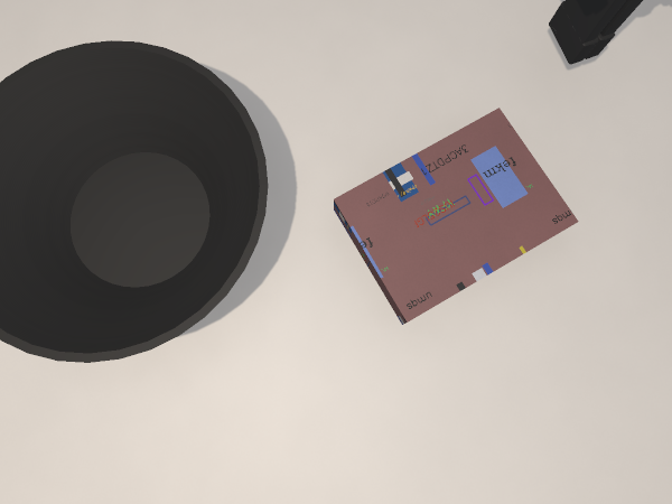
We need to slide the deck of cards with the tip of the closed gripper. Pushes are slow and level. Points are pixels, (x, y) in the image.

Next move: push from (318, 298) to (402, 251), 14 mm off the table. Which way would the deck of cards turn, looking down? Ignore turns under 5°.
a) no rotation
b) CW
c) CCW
a
